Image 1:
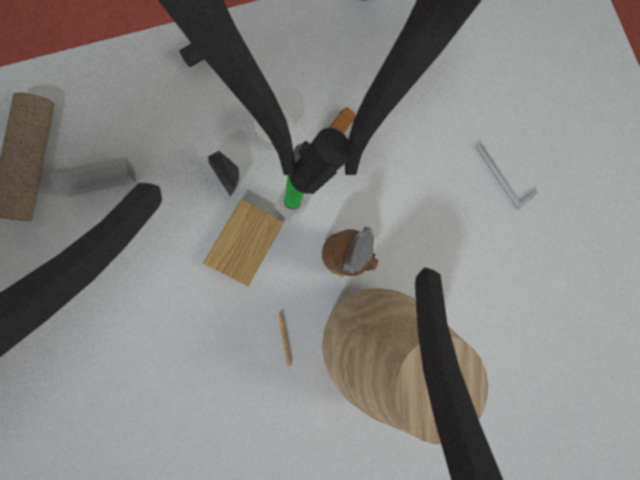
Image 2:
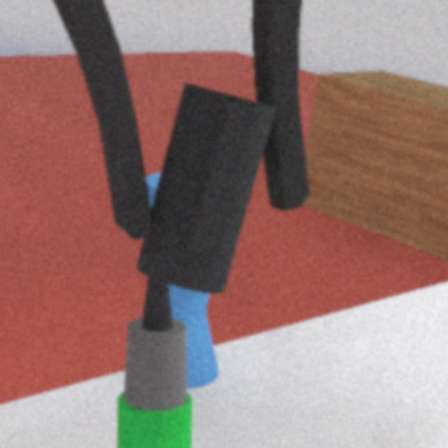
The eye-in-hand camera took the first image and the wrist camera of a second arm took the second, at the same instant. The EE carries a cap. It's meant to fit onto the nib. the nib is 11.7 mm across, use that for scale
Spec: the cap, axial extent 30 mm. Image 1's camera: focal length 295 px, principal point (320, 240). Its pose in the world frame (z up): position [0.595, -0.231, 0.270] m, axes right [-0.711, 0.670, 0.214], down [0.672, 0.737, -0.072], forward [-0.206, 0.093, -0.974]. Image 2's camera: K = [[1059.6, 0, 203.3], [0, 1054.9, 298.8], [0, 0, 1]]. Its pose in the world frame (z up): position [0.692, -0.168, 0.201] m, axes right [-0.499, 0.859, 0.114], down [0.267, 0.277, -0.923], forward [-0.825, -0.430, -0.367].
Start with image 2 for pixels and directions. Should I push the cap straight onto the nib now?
Not yet. Tilt the cap's tail end 13° left and 8° to the near side, pivoting on its leading end. Shift the cap 0.37 cm left and 1.89 cm to the far side. Then push it straight on.
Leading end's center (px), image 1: (304, 178)
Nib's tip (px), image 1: (306, 144)
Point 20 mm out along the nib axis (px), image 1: (311, 121)
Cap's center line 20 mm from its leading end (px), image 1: (322, 158)
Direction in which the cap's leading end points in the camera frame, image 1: [-0.40, 0.20, 0.89]
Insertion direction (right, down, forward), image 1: [-0.15, 0.14, 0.98]
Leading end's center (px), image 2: (179, 280)
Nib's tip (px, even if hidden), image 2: (158, 276)
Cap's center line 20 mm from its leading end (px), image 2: (213, 158)
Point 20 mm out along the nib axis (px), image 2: (160, 166)
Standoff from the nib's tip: 0.57 cm
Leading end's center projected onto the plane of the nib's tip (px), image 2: (178, 313)
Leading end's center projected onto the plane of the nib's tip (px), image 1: (303, 182)
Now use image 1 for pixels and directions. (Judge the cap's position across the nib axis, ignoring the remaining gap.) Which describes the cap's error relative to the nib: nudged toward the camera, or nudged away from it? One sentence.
It's nudged toward the camera.
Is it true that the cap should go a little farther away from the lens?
Yes
